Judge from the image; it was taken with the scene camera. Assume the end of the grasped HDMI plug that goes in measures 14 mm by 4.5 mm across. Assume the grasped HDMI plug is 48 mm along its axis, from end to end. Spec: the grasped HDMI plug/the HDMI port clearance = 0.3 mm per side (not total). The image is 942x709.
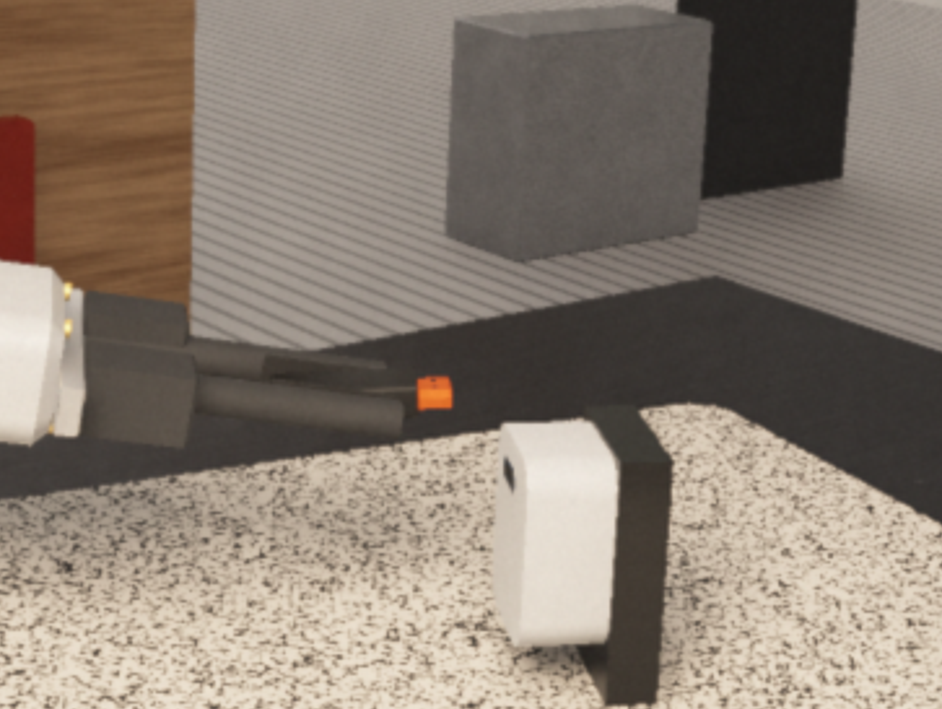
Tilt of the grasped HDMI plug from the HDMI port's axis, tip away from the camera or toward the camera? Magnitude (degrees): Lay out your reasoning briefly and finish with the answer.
If it were straight, the grasped HDMI plug would be seen about 81° from end-on
It's seen about 87° from end-on
Its rear end leans 87 - 81 = 6° away from the camera, so its tip points toward the camera
Final answer: toward, 6°

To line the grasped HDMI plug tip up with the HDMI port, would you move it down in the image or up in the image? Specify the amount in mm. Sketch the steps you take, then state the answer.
Tip at (450, 391), HDMI port at (509, 473)
Gap along the axis ≈ 11.3 mm
Pushed straight in, it lands at (491, 390)
Its miss has a component of 83.4 px up in the image
Scale that way ≈ 3.74 px/mm
Offset = 83.4 / 3.74 = 22.3 mm
Final answer: down, 22.3 mm
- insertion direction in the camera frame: [0.96, 0.00, 0.27]
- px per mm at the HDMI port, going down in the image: 3.8
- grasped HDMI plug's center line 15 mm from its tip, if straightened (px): (395, 391)
